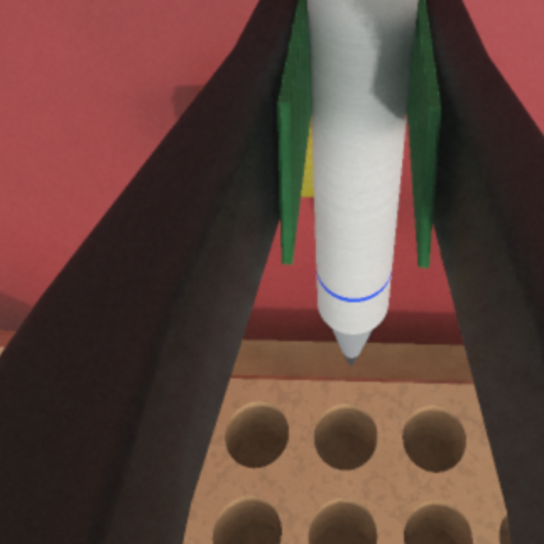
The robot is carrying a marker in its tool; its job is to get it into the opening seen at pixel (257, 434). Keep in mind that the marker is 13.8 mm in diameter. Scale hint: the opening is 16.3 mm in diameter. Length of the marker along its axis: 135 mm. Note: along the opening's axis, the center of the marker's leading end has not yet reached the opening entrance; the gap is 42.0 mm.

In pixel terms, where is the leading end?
[351, 362]
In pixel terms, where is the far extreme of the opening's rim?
[255, 401]
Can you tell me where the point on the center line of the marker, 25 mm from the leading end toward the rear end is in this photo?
[352, 310]
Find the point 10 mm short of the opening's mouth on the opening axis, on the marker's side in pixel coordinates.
[254, 419]
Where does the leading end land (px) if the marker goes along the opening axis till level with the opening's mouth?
[349, 430]
